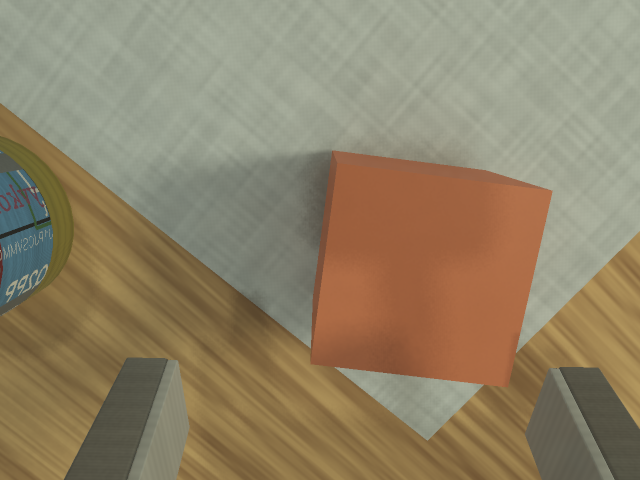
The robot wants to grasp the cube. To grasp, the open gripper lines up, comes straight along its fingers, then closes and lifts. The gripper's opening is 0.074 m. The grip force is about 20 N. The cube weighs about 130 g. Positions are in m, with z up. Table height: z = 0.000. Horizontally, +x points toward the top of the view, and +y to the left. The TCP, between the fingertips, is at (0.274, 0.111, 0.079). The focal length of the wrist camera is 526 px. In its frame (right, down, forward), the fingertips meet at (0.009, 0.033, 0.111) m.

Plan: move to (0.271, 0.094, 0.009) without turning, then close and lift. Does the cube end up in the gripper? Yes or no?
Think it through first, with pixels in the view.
Open fingertips: (286, 297) and (502, 302)
Their height above the table: 0.009 m
Way in: clear.
The fingers overlap it by 0.044 m from their tips.
Width at the pads: 0.053 m
Once gripped, the pads press on it head-on.
Weight: about 130 g
Center of mass: (409, 254)
The pads can hold that.
Answer: Yes
